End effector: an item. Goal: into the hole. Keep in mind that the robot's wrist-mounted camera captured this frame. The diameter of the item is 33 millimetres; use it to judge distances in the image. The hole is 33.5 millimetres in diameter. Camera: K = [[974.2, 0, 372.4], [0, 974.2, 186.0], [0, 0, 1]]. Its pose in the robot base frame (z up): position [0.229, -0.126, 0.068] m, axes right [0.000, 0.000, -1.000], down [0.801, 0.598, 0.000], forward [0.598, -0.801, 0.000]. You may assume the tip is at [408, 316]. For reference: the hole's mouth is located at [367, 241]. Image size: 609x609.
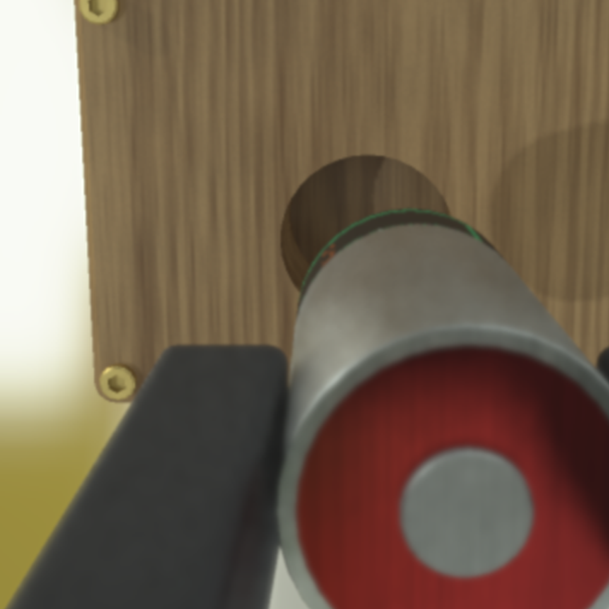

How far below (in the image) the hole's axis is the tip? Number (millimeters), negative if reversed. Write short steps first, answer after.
Tip at [408, 316], hole at [367, 241]
Gap along the axis ≈ 42.2 mm
Pushed straight in, it lands at [400, 248]
Its miss has a component of 7.1 px toward the bottom of the picture
Scale that way ≈ 5.08 px/mm
Offset = 7.1 / 5.08 = 1.4 mm
Final answer: 1.4

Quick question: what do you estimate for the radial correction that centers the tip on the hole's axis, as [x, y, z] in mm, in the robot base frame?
[-1.2, -0.6, 6.2]

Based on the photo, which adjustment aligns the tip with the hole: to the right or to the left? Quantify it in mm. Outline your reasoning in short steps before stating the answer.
Tip at [408, 316], hole at [367, 241]
Gap along the axis ≈ 42.2 mm
Pushed straight in, it lands at [400, 248]
Its miss has a component of 32.6 px to the right
Scale that way ≈ 5.22 px/mm
Offset = 32.6 / 5.22 = 6.2 mm
Final answer: left, 6.2 mm

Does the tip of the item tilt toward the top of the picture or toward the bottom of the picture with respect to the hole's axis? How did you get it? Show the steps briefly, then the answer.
Tip at [408, 316]
50 mm back along its center line: [450, 456]
If it were straight, that would be at [426, 475]
The difference has a component of 18.0 px toward the top of the picture
At about 9.48 px/mm, that's 18.0 / 9.48 = 1.9 mm
Its rear end leans asin(1.9 / 50) = 2° that way, so its tip points toward the bottom of the picture
Final answer: down

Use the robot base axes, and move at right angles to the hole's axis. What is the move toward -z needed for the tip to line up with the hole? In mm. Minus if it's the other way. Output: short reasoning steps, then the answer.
Move to the right ≈ -6.2 mm, along [0.00, 0.00, -1.00]
Move toward the bottom of the picture ≈ -1.4 mm, along [0.90, 0.44, 0.00]
z: -6.2 × -1.0 + -1.4 × 0.0 = 6.2 mm
Final answer: -6.2

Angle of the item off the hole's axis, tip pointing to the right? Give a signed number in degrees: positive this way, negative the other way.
-3

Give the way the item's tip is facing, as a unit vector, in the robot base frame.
[0.48, -0.88, 0.05]
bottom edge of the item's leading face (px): [407, 422]
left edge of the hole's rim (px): [280, 241]
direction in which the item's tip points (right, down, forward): [-0.05, -0.14, 0.99]
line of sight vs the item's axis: 16°
